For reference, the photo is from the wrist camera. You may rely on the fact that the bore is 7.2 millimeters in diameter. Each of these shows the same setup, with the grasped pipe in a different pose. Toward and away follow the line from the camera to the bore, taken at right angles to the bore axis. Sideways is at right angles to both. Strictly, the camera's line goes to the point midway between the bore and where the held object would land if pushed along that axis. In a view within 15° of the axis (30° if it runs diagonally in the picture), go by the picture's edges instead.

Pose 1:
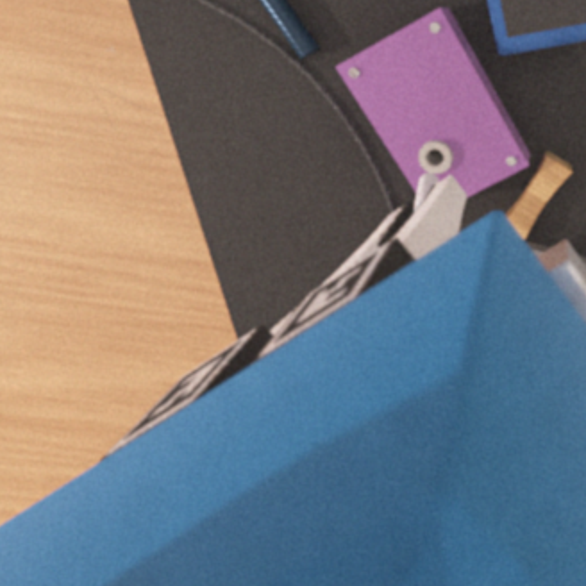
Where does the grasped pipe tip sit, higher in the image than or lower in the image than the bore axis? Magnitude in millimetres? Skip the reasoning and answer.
0.6 mm lower
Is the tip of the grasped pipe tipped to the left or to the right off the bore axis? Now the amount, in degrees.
11° left
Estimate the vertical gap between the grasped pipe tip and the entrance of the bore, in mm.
30.1

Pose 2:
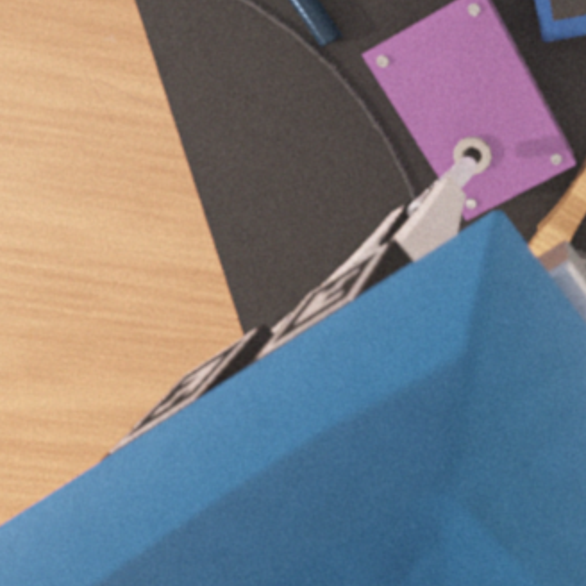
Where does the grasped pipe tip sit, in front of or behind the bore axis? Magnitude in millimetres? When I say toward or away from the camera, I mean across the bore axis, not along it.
1.7 mm behind
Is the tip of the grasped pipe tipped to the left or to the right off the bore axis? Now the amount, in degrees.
8° right
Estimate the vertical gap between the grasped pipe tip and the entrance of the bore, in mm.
7.9

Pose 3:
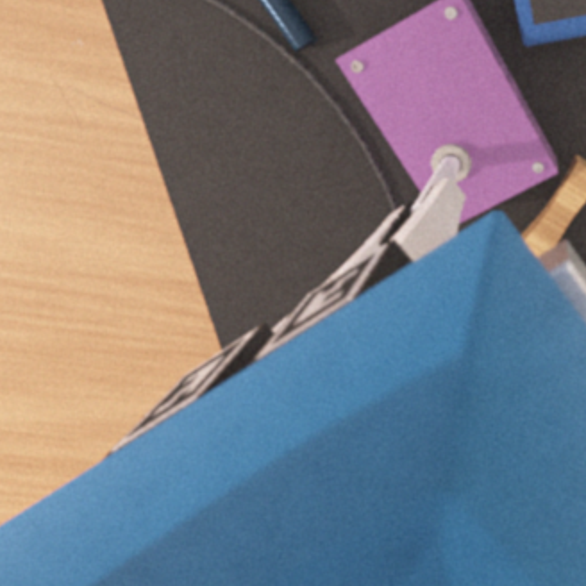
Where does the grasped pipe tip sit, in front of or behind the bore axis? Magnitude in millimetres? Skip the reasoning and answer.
0.0 mm
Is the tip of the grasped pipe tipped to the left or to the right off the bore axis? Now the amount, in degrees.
0°
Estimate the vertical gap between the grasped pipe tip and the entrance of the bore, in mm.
0.7

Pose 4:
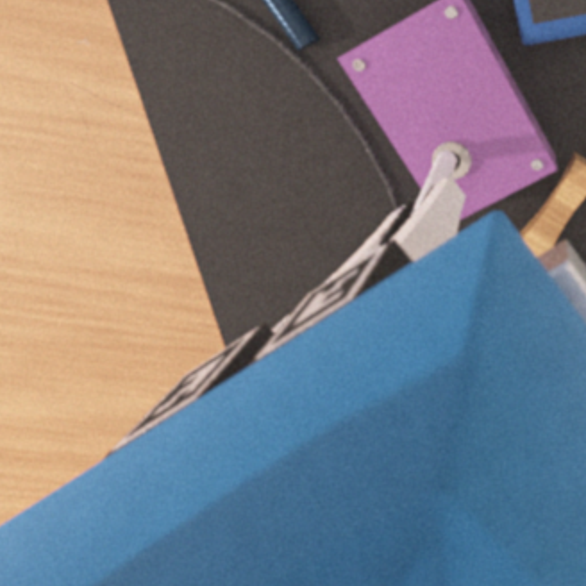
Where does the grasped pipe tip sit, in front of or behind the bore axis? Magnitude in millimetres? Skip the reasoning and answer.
1.0 mm in front
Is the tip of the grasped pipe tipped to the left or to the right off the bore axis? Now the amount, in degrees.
4° left
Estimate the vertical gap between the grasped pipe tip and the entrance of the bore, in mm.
3.7

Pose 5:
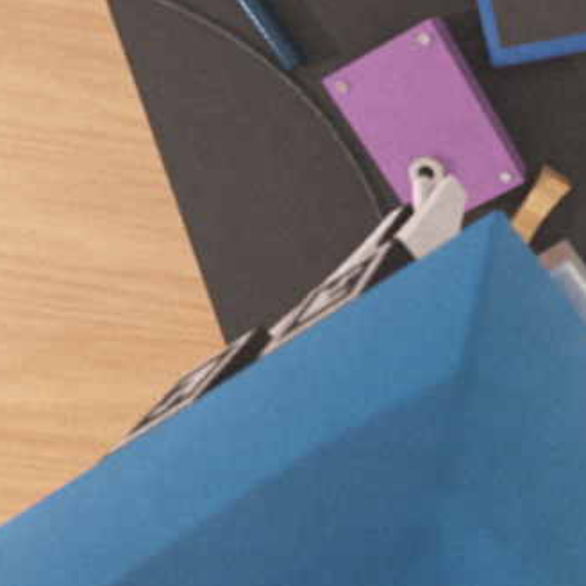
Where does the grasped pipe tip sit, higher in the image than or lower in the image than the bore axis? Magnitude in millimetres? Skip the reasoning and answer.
2.5 mm higher
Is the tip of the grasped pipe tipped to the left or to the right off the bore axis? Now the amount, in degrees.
15° left
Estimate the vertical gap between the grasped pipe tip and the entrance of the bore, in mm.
20.6

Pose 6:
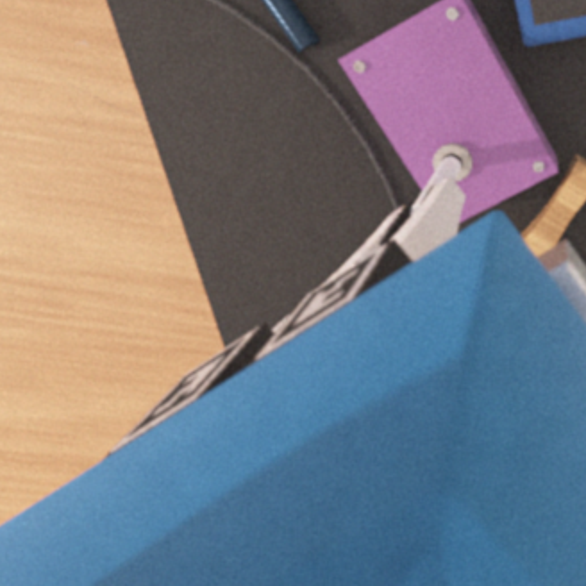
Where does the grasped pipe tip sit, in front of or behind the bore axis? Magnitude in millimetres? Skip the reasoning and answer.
0.0 mm
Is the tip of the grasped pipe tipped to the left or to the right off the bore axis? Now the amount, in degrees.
0°
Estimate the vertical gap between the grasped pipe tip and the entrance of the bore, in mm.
2.6

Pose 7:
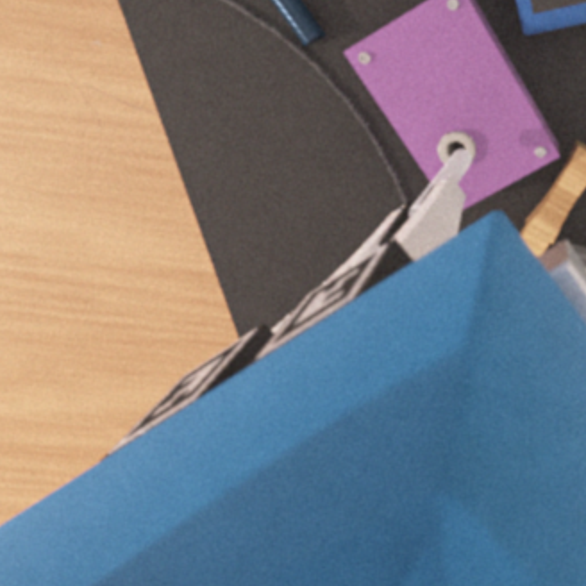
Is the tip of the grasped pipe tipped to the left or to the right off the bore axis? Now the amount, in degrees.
3° right
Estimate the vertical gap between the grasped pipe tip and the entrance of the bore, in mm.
9.3

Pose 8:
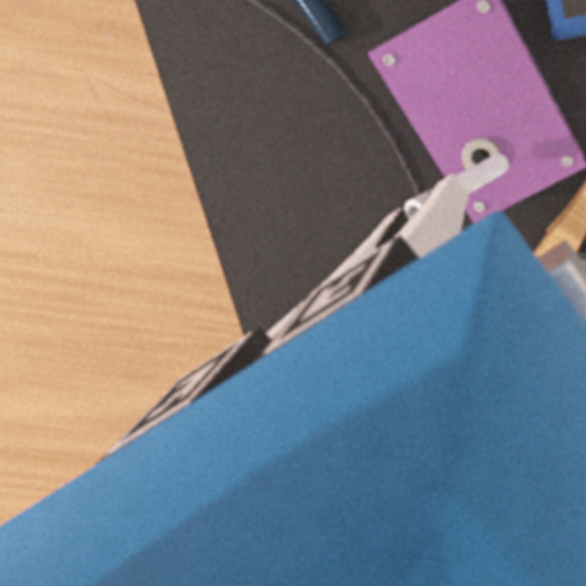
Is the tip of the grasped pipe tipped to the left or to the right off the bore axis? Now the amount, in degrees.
24° right
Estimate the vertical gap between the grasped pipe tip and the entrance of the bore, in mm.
5.8
